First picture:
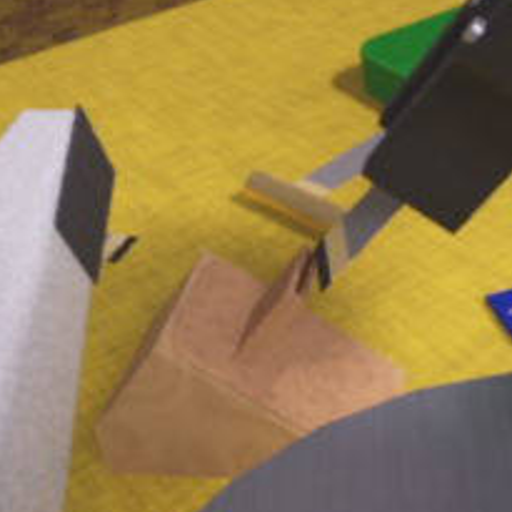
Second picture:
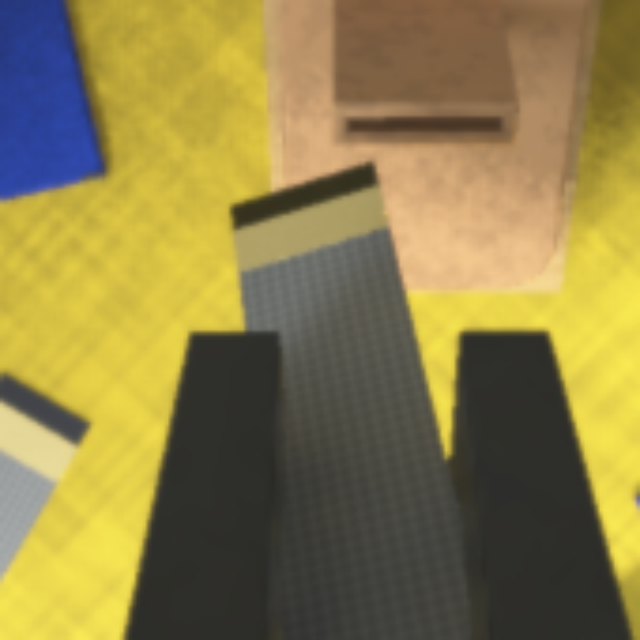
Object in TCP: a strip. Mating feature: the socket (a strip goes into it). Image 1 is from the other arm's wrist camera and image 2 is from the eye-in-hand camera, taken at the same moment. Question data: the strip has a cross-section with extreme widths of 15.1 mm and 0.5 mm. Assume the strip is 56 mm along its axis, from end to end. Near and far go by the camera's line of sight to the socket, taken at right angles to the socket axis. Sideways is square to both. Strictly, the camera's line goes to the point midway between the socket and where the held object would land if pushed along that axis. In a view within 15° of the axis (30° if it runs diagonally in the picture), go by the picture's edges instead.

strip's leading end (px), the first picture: [317, 270]
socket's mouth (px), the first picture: [305, 271]
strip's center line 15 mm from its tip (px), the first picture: [359, 225]
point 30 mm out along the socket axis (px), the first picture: [373, 188]
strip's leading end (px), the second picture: [301, 184]
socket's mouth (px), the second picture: [425, 126]
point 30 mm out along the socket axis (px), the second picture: [441, 302]
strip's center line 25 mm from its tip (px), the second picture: [334, 364]
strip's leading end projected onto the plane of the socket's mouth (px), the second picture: [303, 120]
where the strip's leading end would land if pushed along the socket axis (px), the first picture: [290, 303]
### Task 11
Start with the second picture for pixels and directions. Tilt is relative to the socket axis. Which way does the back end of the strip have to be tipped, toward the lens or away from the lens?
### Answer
Toward the lens
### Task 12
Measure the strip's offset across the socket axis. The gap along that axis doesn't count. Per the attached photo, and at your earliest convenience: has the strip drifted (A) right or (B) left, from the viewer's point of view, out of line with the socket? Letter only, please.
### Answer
B
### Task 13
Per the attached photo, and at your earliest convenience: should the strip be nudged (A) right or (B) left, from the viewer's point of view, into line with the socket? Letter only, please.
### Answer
A
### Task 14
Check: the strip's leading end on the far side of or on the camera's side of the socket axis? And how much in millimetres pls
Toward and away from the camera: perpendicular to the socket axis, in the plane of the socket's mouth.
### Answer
camera's side, 1.3 mm
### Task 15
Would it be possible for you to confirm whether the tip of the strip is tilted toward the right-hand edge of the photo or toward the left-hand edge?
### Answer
It is tilted toward the left-hand edge.
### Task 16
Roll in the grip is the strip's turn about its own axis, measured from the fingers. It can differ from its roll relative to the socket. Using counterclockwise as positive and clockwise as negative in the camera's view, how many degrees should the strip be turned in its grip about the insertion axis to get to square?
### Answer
-16°
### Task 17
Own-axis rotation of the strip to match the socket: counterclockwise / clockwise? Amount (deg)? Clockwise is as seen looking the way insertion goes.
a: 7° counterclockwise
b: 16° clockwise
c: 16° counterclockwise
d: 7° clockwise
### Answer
b
